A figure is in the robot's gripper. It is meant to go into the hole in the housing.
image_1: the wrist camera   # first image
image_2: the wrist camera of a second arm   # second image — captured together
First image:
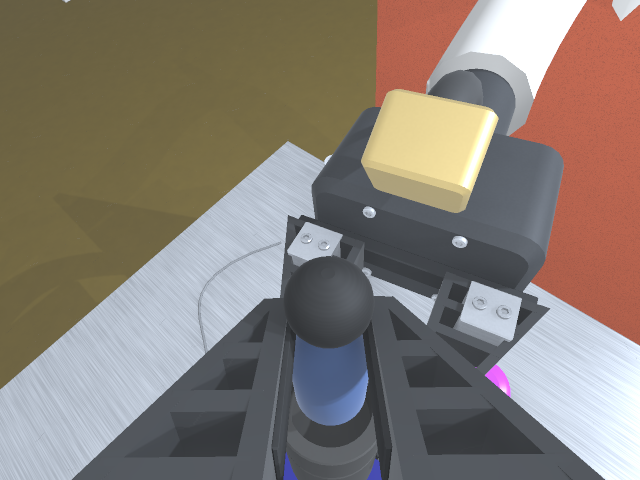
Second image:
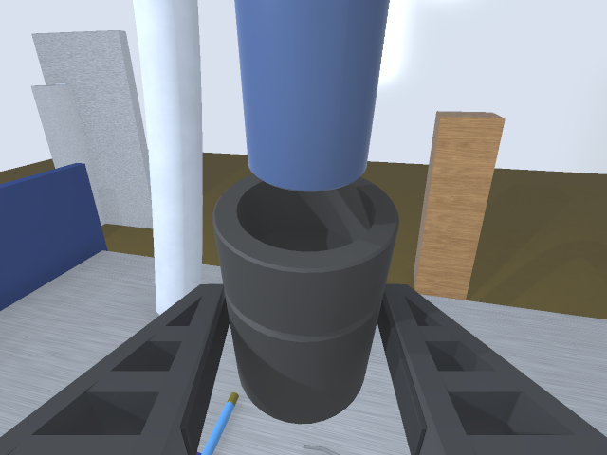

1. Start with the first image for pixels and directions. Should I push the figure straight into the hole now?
Yes. It's lined up and straight, so guide it straight in.
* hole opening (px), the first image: (330, 400)
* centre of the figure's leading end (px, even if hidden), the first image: (330, 388)
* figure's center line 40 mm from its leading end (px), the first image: (328, 298)
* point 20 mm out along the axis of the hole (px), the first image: (330, 368)
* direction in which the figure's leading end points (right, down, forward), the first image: [0.03, 0.69, 0.73]
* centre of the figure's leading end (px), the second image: (307, 163)
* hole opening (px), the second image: (306, 206)
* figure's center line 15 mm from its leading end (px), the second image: (310, 57)
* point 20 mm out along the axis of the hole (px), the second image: (309, 82)
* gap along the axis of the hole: 8.1 mm
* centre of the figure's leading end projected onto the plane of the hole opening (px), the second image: (306, 206)
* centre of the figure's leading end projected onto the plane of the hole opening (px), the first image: (330, 400)
